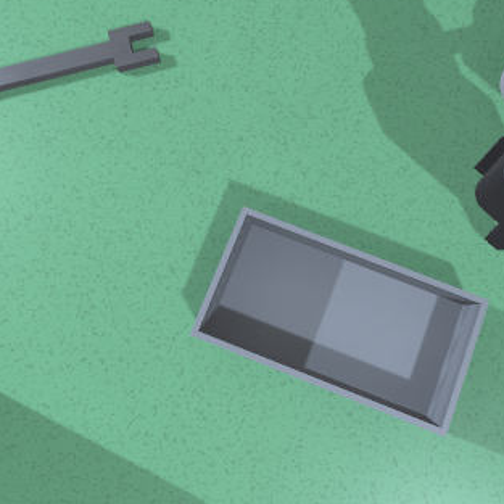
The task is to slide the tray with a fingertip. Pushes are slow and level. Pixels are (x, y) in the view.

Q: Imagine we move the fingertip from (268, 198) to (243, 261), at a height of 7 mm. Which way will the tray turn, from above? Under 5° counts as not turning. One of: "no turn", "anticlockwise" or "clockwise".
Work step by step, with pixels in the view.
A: In the view, it goes mostly down.
The center of mass is at (337, 317).
The push's line passes left of the center of mass.
Pushing down, left of the center of mass, turns it counterclockwise.
Answer: anticlockwise
